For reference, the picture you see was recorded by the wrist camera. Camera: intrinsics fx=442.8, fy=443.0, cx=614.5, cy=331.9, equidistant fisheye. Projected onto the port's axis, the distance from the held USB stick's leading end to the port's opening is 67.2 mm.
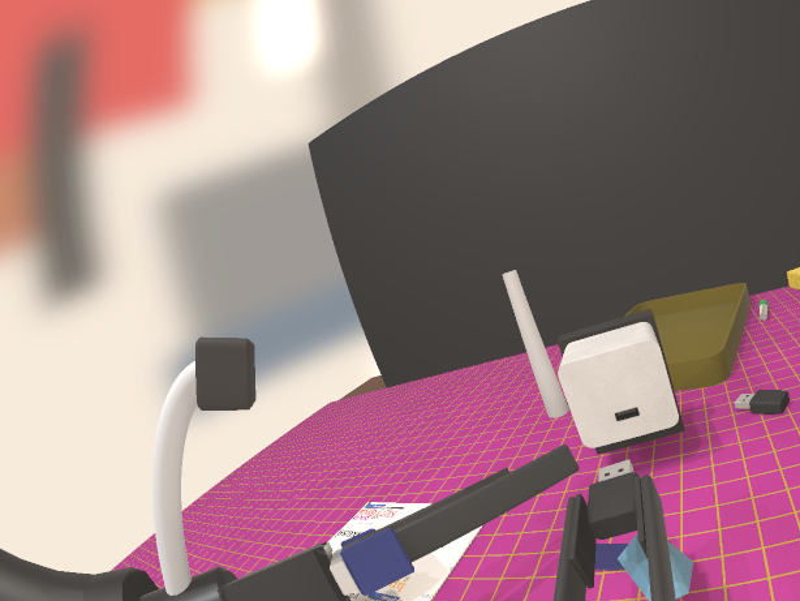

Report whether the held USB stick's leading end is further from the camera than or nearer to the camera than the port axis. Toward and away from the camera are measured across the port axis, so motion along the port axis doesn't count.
Nearer
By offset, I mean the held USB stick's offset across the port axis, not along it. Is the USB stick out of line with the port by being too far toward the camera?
Yes
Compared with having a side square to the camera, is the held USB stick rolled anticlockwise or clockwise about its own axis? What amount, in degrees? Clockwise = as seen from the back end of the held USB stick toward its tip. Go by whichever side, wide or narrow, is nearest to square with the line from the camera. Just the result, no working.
Anticlockwise, 20°
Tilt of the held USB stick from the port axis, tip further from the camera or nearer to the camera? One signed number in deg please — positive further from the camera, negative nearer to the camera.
-1
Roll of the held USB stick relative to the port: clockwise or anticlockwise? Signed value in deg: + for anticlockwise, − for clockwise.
4
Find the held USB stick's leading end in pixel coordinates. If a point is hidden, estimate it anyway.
[616, 468]
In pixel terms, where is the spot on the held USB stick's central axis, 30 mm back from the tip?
[616, 520]
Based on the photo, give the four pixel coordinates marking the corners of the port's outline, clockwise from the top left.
[614, 413], [637, 407], [639, 415], [617, 421]
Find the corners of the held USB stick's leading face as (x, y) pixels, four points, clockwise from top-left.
[598, 468], [629, 458], [633, 468], [603, 477]
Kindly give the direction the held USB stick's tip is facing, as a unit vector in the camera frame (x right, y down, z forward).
[0.00, -0.28, 0.96]
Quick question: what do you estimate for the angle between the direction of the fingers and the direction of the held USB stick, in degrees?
0°
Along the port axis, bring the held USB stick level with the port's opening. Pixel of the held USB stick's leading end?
[614, 397]
